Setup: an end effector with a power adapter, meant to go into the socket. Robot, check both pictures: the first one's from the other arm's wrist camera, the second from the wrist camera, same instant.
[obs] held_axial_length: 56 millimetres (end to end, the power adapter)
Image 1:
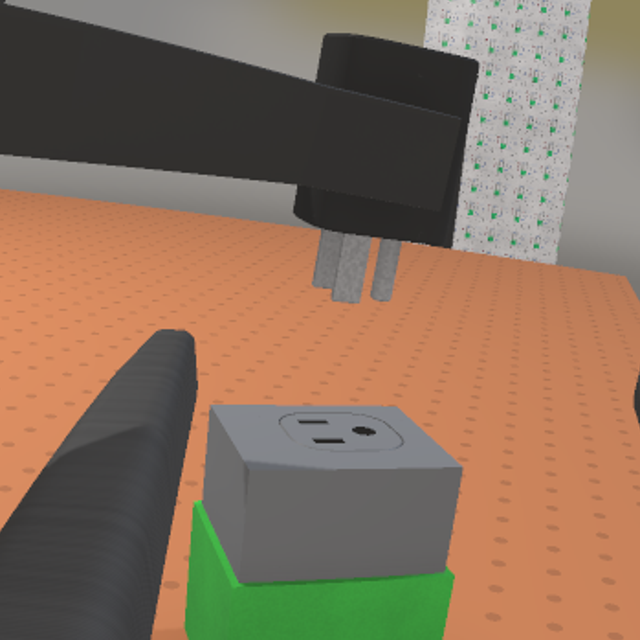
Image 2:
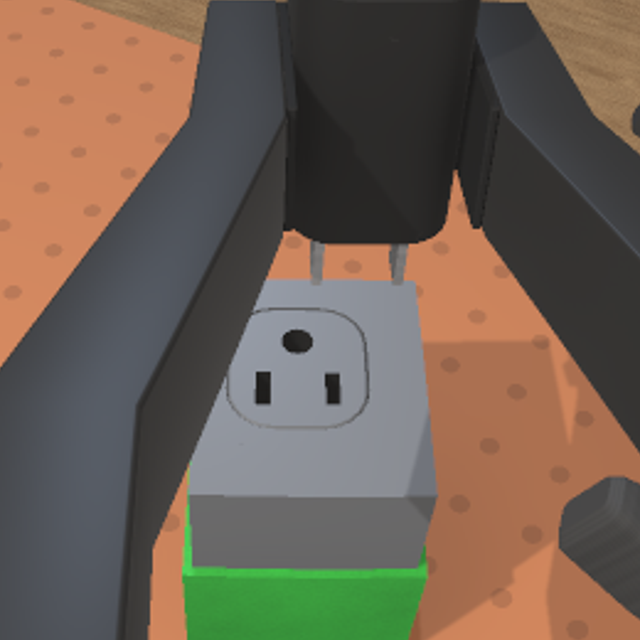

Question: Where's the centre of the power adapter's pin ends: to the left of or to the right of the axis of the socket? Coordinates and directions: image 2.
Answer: Right

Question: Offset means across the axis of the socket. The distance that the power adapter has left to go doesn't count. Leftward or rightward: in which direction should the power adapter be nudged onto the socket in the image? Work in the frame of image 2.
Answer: Leftward

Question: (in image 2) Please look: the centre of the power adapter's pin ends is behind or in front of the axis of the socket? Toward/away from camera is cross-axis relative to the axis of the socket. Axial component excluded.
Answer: In front

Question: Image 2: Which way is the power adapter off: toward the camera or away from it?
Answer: Toward the camera, 2 mm.

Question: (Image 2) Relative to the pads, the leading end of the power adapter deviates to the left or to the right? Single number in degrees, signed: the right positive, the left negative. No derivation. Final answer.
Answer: 0

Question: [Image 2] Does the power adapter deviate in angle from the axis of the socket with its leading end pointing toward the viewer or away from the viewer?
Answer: Toward

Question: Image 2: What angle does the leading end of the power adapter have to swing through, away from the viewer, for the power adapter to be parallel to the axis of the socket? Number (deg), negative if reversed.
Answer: 4
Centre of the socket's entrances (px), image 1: (340,431)
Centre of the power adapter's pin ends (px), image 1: (356,297)
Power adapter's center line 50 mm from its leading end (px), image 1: (397,74)
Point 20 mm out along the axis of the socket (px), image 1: (350,350)
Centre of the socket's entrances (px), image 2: (297,366)
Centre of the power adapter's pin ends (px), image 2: (352,251)
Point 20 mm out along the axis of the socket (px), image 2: (302,295)
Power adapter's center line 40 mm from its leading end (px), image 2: (373,40)
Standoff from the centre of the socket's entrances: 34 mm
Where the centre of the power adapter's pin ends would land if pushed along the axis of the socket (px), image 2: (338,380)
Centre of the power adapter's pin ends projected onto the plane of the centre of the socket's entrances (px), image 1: (338,442)

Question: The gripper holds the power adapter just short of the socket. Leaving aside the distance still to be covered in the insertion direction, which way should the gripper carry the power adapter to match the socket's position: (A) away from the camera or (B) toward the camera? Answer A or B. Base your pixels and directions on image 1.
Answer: A

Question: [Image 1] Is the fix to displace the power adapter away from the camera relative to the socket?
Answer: Yes
